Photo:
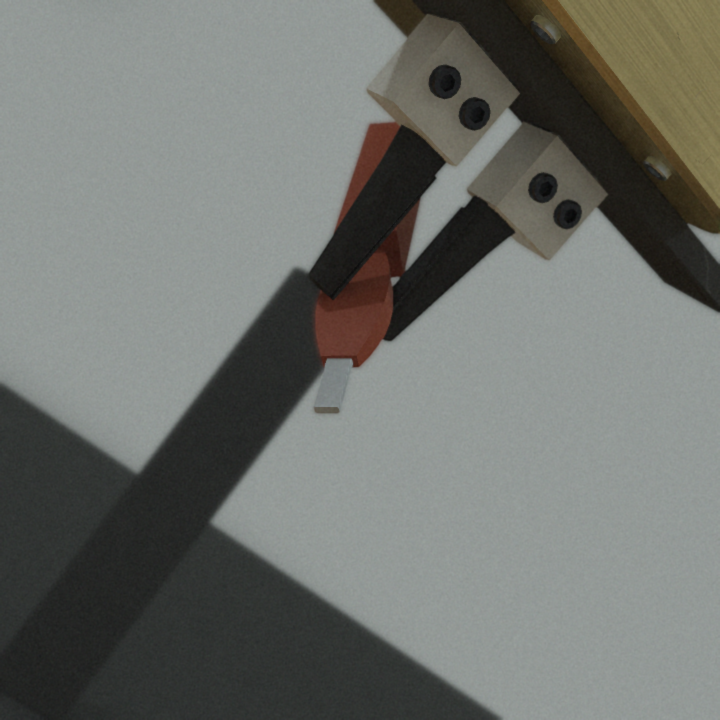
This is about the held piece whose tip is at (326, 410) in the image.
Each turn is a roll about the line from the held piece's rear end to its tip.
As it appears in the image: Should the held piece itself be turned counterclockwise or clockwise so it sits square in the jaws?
counterclockwise
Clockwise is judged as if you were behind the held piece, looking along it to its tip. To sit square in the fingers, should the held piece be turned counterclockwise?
no
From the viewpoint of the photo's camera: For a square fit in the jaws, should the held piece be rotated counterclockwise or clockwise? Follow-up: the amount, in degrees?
31° counterclockwise
